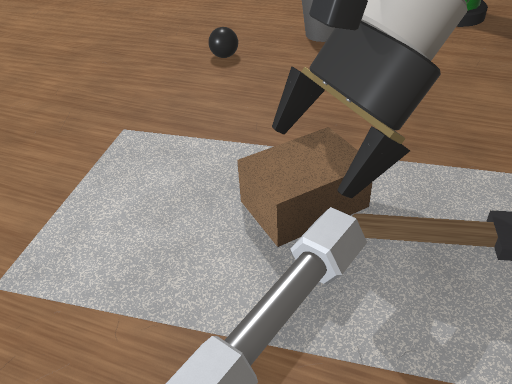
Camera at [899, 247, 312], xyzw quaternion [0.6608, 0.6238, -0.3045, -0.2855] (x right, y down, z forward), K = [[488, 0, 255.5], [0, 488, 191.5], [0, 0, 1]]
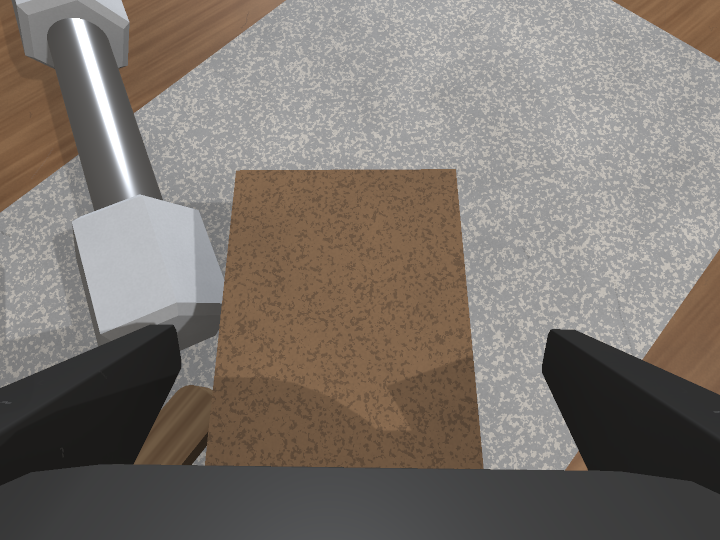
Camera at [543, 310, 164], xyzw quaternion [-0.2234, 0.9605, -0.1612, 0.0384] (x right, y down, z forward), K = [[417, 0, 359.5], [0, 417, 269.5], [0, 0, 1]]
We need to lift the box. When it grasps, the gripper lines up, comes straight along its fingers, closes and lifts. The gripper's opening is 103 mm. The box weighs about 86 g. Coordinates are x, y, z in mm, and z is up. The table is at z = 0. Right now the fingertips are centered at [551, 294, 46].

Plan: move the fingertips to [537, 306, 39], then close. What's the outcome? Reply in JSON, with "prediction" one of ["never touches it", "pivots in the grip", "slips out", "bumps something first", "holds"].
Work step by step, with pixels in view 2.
Open fingertips: [206, 405] and [566, 410]
Their height above the table: 39 mm
Way in: clear.
The fingers overlap it by 20 mm from their tips.
Width at the pads: 71 mm
Once gripped, the pads press on it head-on.
Weight: about 86 g
Center of mass: [347, 338]
The pads can hold that.
Answer: {"prediction": "holds"}
